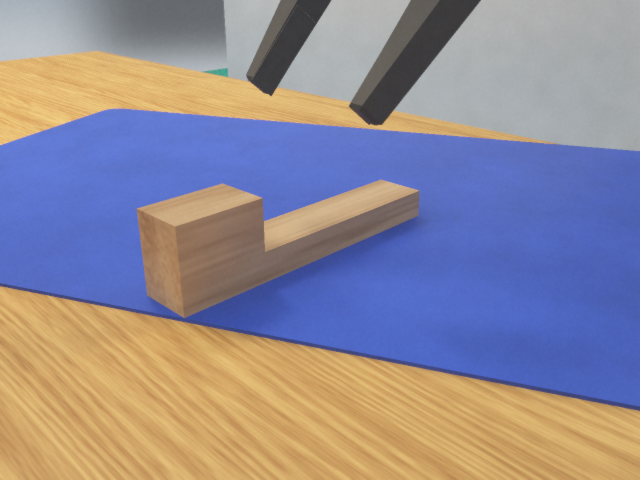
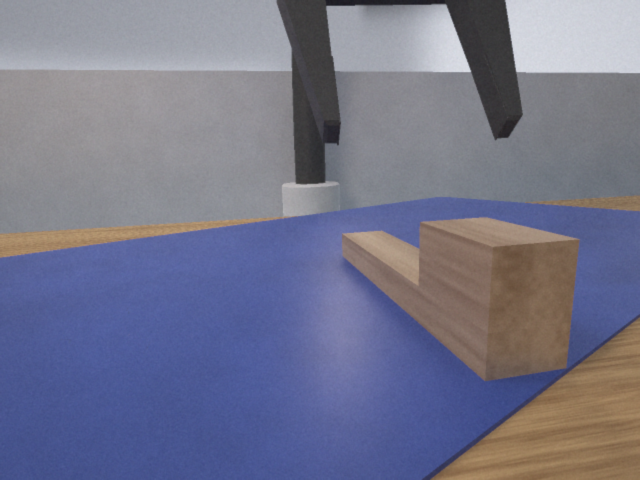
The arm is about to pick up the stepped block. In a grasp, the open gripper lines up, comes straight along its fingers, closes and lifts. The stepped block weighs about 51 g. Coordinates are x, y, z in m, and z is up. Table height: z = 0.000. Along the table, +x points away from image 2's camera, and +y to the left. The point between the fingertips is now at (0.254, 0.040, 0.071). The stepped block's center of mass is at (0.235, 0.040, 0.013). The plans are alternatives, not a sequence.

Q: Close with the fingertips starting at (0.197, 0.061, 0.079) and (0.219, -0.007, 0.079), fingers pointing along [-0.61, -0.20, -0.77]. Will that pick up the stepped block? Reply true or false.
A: false

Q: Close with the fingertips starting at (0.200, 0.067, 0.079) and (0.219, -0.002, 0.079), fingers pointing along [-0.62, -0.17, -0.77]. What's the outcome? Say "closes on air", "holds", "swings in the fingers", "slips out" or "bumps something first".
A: closes on air

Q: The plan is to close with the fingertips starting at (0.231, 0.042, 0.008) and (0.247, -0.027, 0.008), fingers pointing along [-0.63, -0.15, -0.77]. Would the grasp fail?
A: Yes

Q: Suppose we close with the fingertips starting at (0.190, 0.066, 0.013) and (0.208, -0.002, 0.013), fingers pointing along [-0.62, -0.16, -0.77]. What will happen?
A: It's held firmly, and lifts cleanly.

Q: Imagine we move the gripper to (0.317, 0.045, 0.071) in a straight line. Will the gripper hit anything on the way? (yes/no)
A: no

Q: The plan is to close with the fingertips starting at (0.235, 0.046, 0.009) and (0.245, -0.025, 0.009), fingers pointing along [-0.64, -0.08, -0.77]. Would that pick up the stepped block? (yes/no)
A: no
